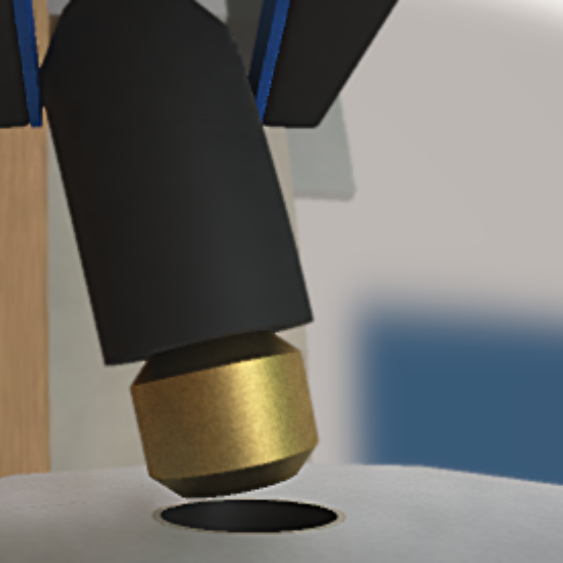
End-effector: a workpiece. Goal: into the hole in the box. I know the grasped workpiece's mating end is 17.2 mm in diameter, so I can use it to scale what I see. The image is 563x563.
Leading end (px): [238, 482]
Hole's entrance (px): [248, 514]
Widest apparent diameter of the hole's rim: 178 px
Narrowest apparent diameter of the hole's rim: 33 px
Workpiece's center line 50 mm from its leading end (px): [126, 25]
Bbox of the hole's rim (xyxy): [159, 499, 337, 533]
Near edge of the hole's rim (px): [249, 533]
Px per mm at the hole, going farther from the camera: 1.9
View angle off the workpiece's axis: 81°
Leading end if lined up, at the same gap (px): [249, 483]
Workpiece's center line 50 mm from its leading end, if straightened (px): [217, 18]

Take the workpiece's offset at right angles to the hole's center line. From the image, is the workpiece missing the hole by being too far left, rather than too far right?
Yes

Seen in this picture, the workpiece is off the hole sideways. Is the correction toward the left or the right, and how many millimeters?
Toward the right, 1.0 mm

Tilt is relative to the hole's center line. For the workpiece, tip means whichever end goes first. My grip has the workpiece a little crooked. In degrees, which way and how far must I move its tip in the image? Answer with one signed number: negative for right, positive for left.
11°

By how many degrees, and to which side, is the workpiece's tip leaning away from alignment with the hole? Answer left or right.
11 degrees, right
